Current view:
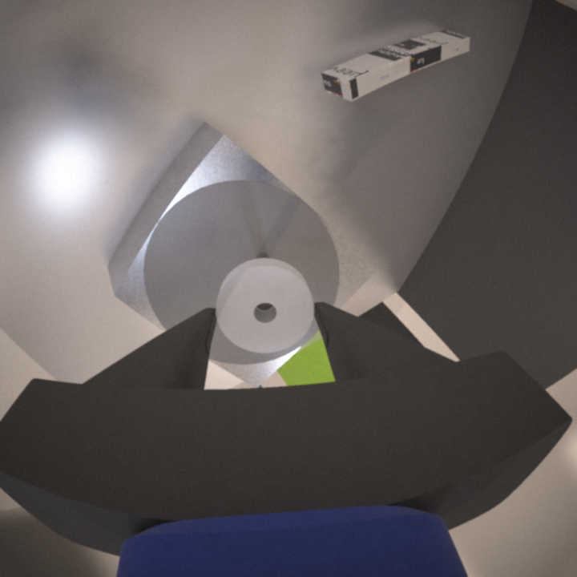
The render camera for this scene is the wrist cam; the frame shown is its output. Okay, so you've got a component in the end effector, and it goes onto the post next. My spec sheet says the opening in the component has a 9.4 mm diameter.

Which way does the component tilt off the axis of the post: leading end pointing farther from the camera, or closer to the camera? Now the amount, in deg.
0°
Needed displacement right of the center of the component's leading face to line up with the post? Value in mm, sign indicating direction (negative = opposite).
0
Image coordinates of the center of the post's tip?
(264, 302)
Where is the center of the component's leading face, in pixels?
(264, 301)
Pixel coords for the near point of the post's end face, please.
(264, 293)
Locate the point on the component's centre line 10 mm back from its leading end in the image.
(265, 312)
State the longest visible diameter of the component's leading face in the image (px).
91 px
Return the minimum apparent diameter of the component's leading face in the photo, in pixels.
82 px
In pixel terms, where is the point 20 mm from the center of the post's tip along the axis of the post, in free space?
(265, 325)
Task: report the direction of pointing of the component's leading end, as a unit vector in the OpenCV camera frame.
[-0.10, -0.40, 0.91]
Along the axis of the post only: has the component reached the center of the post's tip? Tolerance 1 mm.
Yes
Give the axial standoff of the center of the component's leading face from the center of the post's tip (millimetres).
0 mm
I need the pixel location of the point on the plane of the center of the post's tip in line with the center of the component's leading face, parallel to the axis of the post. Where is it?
(264, 301)
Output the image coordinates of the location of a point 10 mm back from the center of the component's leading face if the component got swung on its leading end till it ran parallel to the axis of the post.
(265, 312)
